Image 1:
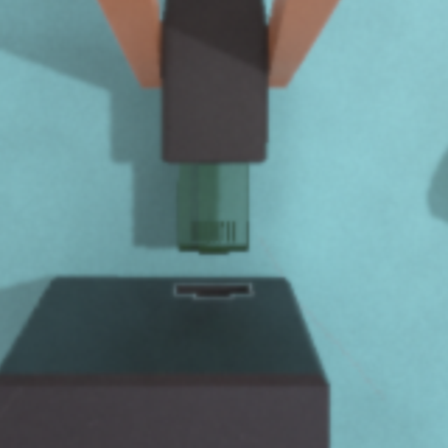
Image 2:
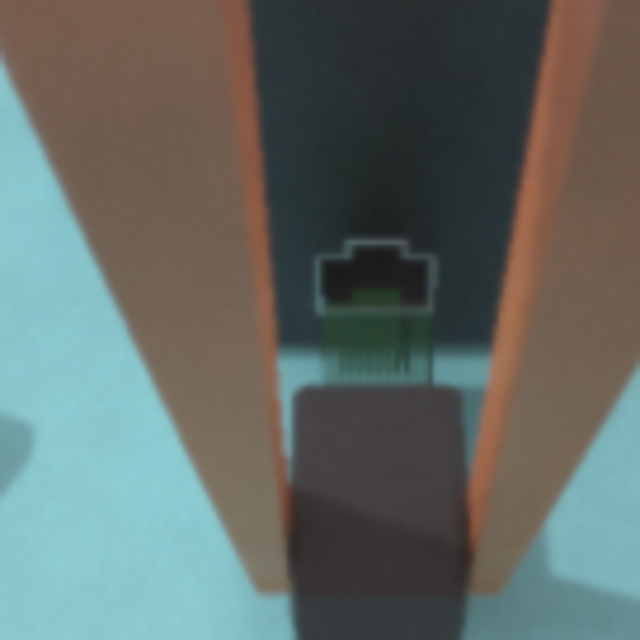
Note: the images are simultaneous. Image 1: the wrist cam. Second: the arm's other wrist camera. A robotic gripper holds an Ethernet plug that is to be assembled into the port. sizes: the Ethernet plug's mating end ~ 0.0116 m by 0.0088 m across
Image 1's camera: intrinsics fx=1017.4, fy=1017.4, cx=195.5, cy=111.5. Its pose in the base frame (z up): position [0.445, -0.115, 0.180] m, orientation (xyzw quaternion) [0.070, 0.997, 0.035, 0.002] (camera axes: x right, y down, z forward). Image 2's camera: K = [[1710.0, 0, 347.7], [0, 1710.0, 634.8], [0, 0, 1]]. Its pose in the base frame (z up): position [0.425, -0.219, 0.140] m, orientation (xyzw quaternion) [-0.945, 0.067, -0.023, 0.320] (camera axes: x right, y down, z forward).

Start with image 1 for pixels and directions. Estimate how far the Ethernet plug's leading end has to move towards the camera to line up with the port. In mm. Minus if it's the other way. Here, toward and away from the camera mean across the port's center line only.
-0.2

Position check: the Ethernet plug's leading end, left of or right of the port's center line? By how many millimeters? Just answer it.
0.0 mm

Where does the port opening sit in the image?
[213, 288]

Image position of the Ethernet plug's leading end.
[213, 248]

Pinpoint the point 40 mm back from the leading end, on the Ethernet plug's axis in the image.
[214, 8]

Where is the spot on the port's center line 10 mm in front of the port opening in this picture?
[213, 230]

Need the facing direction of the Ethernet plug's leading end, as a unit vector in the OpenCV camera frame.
[0.00, 1.00, 0.07]

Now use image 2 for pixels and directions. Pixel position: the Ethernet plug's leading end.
[376, 325]

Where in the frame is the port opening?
[375, 284]

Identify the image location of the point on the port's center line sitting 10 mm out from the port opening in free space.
[376, 346]

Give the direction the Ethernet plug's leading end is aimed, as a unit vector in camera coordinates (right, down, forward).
[0.00, -0.80, 0.61]

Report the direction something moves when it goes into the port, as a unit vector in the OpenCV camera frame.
[0.00, -0.79, 0.61]

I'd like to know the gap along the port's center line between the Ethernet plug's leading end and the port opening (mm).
7.0 mm

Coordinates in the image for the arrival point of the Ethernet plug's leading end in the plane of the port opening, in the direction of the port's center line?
[375, 283]

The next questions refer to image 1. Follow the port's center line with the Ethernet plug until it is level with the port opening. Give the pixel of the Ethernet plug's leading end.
[213, 289]
